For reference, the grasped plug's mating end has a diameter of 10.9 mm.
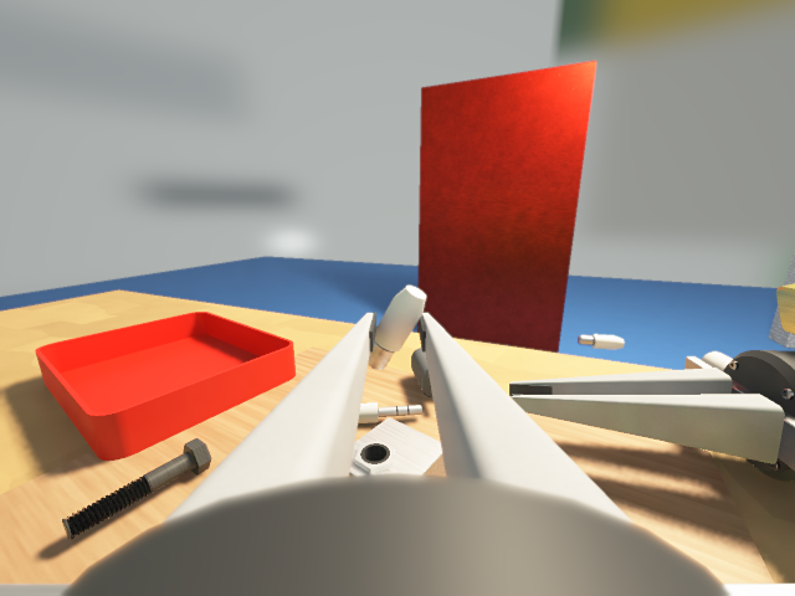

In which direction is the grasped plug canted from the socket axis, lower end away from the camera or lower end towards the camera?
away

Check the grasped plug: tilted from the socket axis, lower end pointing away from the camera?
yes

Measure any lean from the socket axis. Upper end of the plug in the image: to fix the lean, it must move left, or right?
left

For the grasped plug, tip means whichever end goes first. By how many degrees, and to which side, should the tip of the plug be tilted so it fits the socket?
26.4° to the right
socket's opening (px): (375, 453)
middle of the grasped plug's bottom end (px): (373, 363)
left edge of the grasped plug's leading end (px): (366, 361)
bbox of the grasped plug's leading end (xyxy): [366, 358, 381, 369]
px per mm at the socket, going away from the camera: 1.4
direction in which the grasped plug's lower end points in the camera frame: [-0.46, 0.80, 0.38]
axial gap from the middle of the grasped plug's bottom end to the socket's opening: 48.5 mm
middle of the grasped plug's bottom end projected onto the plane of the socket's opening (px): (375, 453)
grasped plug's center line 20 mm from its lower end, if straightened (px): (372, 322)
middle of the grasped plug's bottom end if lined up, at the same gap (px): (373, 363)
